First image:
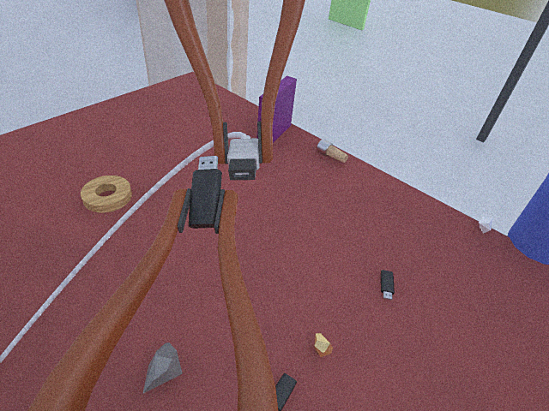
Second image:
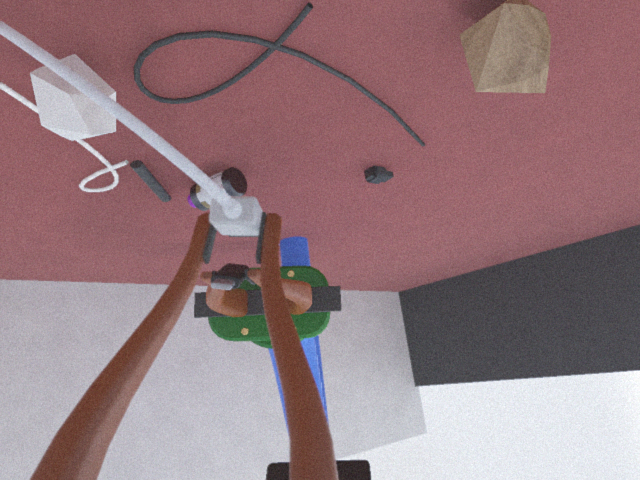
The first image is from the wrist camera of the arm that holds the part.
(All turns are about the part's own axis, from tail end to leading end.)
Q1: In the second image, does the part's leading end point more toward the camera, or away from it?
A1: toward
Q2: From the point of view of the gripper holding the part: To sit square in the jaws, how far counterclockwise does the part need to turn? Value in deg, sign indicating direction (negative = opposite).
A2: -9
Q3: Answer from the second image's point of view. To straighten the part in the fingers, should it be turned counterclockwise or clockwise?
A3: counterclockwise
